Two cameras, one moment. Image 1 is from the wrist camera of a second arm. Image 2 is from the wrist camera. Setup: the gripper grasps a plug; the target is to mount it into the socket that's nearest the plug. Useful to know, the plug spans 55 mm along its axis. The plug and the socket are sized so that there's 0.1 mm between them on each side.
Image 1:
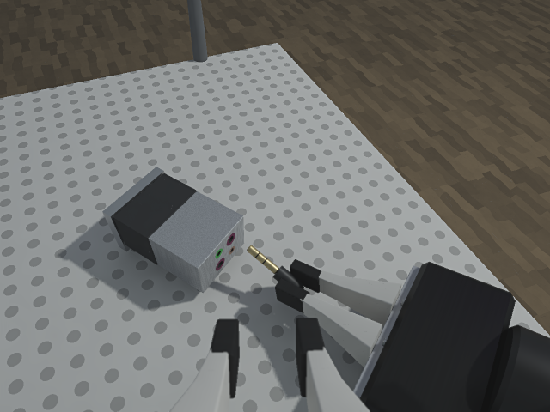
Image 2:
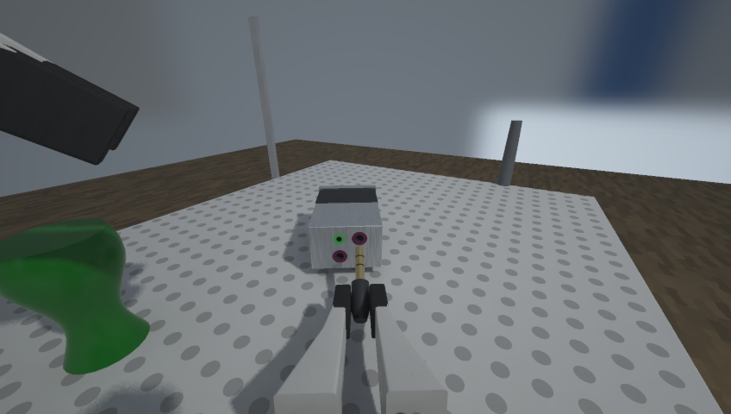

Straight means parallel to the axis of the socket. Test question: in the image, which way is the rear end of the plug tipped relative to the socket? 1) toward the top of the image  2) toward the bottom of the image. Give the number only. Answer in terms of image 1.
2
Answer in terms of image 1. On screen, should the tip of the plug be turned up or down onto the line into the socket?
down
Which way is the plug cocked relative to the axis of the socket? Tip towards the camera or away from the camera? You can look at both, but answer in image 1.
towards
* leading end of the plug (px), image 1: (248, 247)
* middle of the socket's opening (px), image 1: (231, 239)
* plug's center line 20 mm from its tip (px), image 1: (267, 263)
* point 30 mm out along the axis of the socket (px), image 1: (261, 256)
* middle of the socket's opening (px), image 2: (359, 238)
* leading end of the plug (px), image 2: (359, 247)
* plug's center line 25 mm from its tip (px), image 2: (360, 276)
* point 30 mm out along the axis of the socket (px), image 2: (360, 260)
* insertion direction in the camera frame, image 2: [-0.04, -0.39, 0.92]
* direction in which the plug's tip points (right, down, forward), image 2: [-0.02, -0.68, 0.73]
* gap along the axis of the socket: 17 mm
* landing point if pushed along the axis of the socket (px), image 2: (359, 235)
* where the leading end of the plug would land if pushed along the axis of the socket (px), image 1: (230, 237)
